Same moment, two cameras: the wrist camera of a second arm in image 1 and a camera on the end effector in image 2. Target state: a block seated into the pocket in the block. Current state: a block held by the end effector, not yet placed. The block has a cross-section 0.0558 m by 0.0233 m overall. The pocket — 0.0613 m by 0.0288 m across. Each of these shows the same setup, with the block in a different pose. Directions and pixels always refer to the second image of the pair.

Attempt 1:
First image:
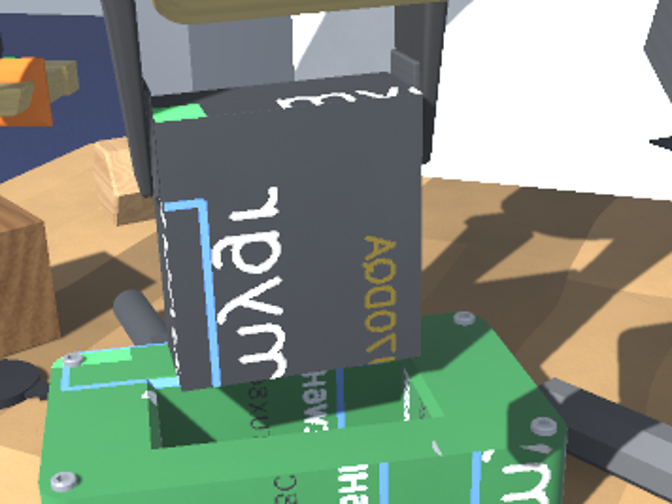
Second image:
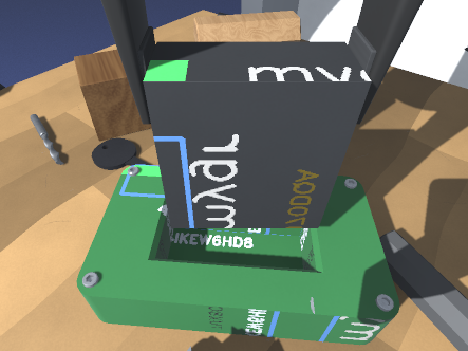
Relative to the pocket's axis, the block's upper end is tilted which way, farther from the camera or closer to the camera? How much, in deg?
0°
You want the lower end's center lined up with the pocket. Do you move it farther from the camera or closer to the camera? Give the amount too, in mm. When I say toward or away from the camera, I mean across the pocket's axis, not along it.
7 mm closer
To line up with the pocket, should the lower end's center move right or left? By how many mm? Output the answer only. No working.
2 mm left
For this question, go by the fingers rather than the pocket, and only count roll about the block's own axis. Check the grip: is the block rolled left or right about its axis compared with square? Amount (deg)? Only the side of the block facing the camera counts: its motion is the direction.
0°
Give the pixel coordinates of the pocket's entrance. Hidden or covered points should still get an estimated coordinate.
(236, 229)
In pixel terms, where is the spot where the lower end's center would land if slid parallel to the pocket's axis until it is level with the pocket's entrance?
(242, 216)

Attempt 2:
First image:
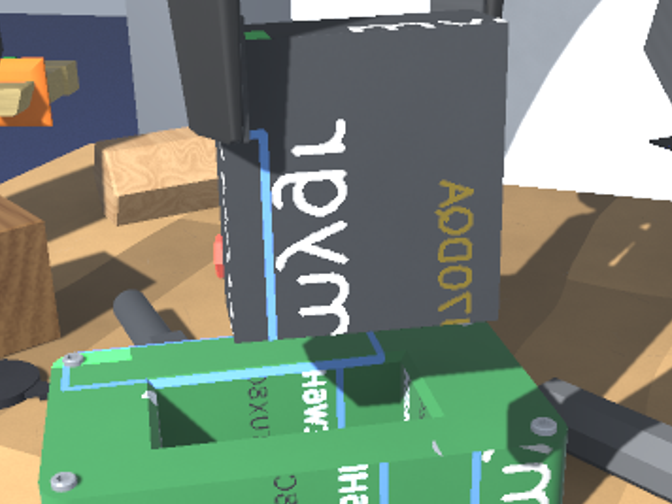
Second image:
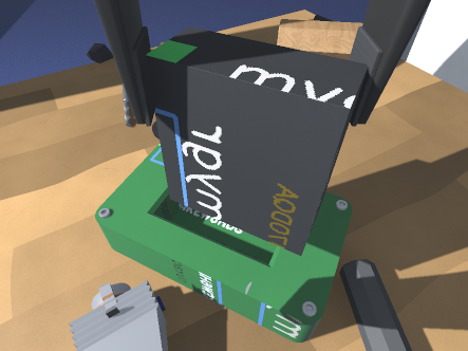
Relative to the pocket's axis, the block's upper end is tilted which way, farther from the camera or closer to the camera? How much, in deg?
2° farther
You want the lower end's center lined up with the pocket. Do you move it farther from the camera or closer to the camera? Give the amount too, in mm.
14 mm farther
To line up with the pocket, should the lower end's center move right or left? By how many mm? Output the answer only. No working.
10 mm left
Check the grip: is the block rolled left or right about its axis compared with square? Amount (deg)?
28° left
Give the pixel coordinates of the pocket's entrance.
(221, 212)
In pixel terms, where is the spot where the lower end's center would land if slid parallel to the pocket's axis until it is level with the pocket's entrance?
(242, 236)

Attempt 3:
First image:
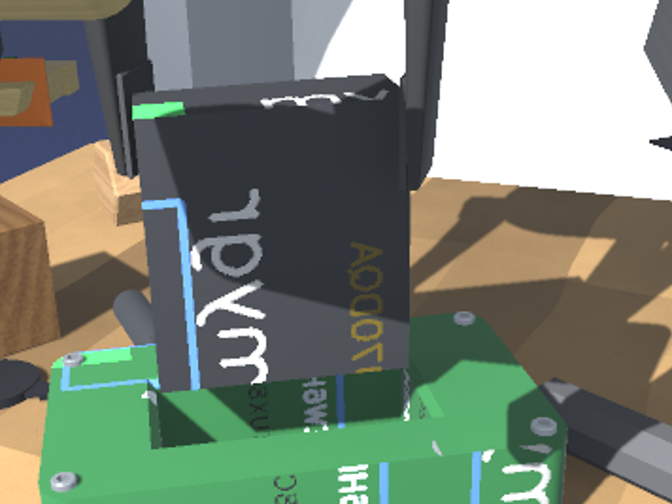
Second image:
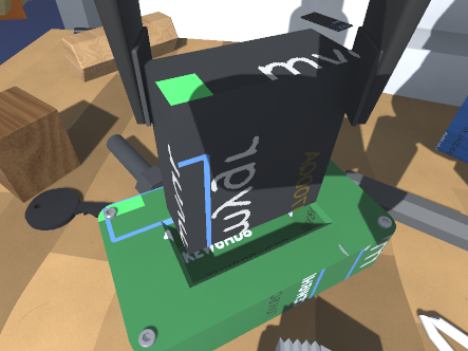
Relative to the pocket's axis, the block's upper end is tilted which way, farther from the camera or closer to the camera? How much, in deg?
0°
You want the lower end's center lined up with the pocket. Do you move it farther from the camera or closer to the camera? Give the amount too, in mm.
1 mm closer
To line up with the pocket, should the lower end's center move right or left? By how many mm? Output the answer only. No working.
3 mm right
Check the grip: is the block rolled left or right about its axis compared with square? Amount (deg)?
26° right
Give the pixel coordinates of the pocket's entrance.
(247, 221)
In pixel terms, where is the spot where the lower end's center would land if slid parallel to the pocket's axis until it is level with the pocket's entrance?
(241, 219)

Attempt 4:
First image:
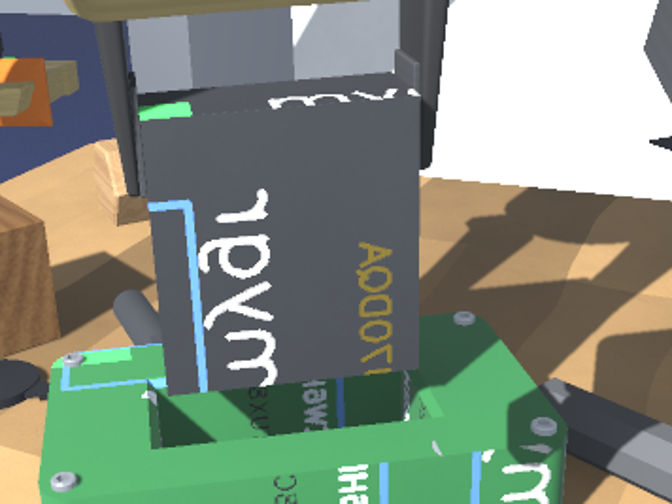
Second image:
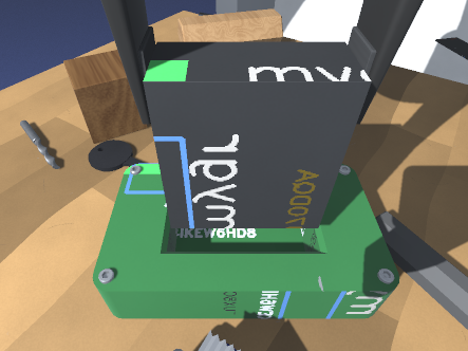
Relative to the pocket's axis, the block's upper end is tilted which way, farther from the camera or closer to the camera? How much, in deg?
0°
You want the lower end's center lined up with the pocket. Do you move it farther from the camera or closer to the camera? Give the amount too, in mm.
0 mm
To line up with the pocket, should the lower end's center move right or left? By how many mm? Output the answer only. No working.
0 mm
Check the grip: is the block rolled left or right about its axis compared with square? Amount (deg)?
0°
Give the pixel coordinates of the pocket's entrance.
(242, 219)
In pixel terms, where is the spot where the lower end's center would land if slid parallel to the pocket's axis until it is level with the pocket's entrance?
(242, 219)
